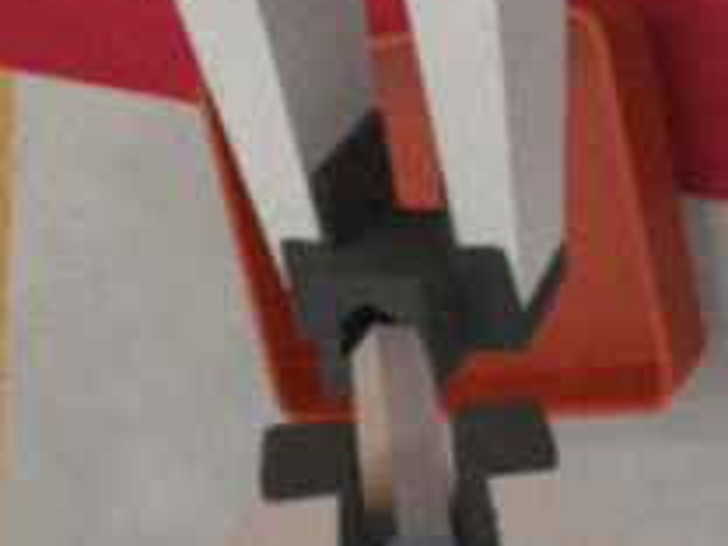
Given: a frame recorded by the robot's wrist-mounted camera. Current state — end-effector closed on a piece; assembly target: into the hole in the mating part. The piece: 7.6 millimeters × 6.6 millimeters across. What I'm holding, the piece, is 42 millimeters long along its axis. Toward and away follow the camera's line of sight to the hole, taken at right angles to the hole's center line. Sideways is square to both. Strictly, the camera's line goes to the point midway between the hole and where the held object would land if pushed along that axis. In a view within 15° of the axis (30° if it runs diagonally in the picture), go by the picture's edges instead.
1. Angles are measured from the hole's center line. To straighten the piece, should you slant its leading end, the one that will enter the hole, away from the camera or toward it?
toward
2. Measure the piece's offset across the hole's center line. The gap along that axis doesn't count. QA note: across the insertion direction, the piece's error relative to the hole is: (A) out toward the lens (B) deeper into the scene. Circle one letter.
A
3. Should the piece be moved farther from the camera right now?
Yes
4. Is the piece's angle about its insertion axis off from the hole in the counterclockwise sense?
Yes.
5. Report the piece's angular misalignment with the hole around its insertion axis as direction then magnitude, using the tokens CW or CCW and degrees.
CCW 18
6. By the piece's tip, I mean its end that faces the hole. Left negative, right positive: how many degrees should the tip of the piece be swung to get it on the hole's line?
17°
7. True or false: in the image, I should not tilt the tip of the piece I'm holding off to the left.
True
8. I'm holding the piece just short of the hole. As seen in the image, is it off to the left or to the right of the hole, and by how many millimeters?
To the right, 2.7 mm
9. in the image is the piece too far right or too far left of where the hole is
too far right
